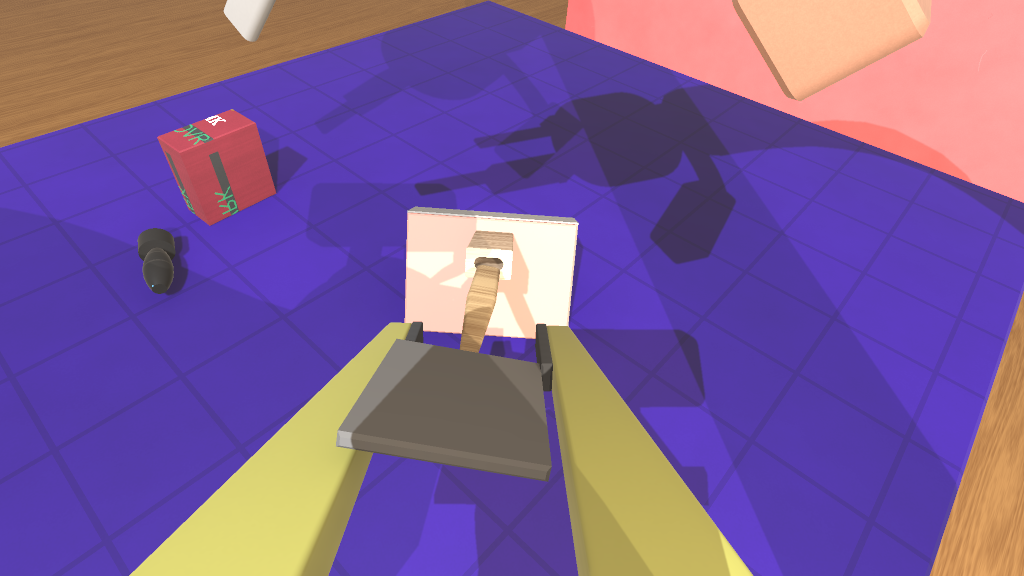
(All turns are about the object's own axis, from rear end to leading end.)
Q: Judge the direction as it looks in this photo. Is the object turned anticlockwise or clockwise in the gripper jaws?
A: clockwise

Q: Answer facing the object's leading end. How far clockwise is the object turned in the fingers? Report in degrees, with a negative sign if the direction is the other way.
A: -9
